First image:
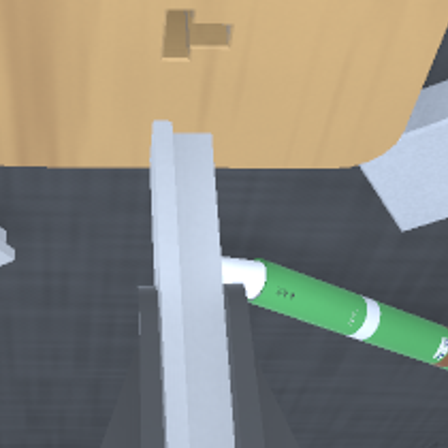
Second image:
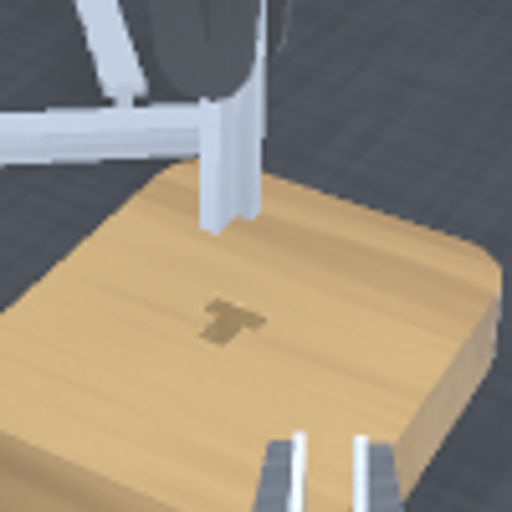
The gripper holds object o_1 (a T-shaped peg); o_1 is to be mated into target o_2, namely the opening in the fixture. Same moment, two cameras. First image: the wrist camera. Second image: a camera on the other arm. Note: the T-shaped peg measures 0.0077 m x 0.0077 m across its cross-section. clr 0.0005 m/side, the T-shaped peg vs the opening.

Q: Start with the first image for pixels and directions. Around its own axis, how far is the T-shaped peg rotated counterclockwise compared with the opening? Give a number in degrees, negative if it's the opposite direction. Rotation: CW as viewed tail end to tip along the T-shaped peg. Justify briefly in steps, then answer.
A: Across its tip, its midline runs from (151, 140) to (210, 141)
Matched to the opening, that would run from (151, 140) to (210, 141)
So it's rolled about 0°
So: 0
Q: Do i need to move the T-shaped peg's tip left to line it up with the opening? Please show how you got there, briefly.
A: Tip at (180, 140), opening at (197, 36)
Gap along the axis ≈ 15.9 mm
Pushed straight in, it lands at (175, 49)
Its miss has a component of 22.7 px left
Scale that way ≈ 7.36 px/mm
Offset = 22.7 / 7.36 = 3.1 mm
So: No
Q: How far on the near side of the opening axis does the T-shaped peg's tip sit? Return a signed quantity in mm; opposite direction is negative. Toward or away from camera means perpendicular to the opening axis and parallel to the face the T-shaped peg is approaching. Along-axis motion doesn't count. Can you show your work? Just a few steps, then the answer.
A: The first image: tip at (180, 140), opening at (197, 36)
The second image: tip at (222, 217), opening at (226, 322)
Let g be the gap along the axis, d the offset away from the first image's camera, and s the offset to the right in the first image
s ≈ -3.1 mm
In the first image it looks 12.7 mm out along the axis: 0.72 g + 0.7 d + 0.01 s = 12.7
In the second image it looks -0.7 mm across the axis (right is positive): -0.93 d - 0.38 s = -0.7
Solving: g = 15.7 mm, d = 2.0 mm
So: -2.0
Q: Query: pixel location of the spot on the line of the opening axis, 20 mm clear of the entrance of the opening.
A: (206, 154)
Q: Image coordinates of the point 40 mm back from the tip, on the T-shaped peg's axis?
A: (197, 423)
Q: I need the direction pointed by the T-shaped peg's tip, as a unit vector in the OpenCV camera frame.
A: [-0.03, -0.88, 0.47]
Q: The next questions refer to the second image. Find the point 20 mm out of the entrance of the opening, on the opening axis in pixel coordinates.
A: (228, 208)
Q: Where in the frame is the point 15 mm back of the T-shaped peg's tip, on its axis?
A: (224, 127)
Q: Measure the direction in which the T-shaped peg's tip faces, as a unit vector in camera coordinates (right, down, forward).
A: [-0.04, 0.88, 0.48]
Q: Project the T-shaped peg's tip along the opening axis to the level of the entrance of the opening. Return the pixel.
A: (221, 306)
